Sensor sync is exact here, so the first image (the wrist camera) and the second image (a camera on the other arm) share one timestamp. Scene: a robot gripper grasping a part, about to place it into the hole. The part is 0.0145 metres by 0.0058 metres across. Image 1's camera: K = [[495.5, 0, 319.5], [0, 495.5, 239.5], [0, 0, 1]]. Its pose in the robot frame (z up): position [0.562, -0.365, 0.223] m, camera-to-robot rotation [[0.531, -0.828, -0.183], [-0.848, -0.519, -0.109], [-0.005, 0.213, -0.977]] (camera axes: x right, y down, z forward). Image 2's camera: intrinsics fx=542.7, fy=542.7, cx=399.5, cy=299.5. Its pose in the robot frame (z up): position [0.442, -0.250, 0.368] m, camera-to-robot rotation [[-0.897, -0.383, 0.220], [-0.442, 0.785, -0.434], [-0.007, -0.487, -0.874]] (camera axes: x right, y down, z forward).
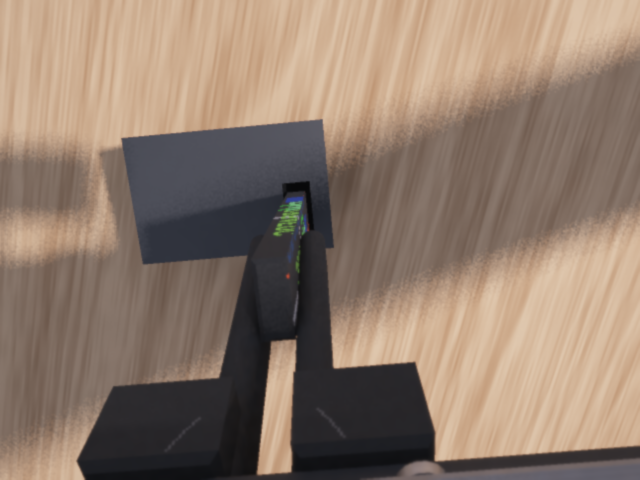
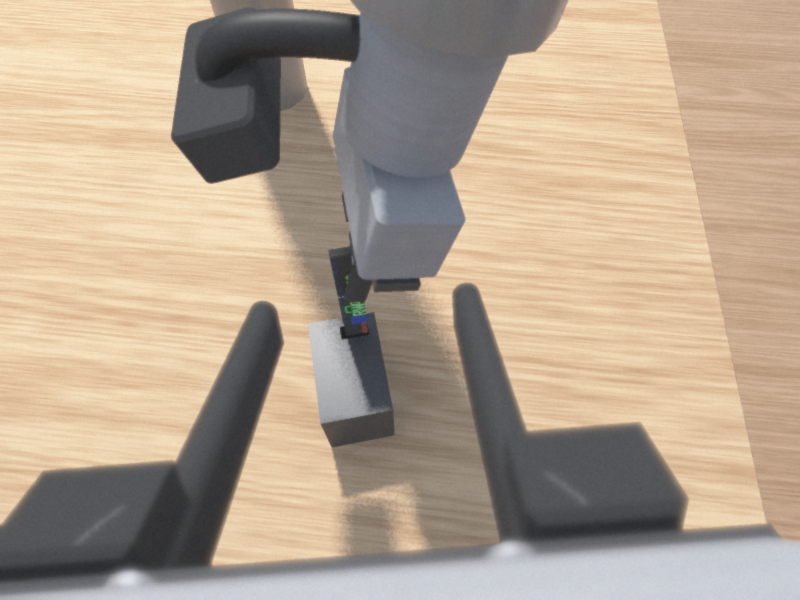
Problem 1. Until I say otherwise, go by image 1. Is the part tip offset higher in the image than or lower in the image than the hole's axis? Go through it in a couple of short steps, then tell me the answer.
Tip at (298, 212), hole at (298, 208)
Gap along the axis ≈ 0.2 mm
Pushed straight in, it lands at (298, 212)
Its miss has a component of 4.0 px toward the bottom of the picture
Scale that way ≈ 2.92 px/mm
Offset = 4.0 / 2.92 = 1.4 mm
Final answer: lower
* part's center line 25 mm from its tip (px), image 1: (294, 226)
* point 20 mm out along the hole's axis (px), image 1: (295, 218)
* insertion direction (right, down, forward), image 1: [0.00, -0.21, 0.98]
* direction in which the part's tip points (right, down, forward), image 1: [0.00, -0.22, 0.98]
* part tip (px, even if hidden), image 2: (356, 330)
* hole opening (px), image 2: (354, 330)
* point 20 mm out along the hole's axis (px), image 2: (351, 316)
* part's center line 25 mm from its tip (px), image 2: (353, 312)
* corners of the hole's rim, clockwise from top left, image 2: (339, 326), (367, 321), (369, 334), (341, 339)
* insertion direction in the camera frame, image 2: [0.01, 0.49, 0.87]
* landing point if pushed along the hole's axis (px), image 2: (356, 330)
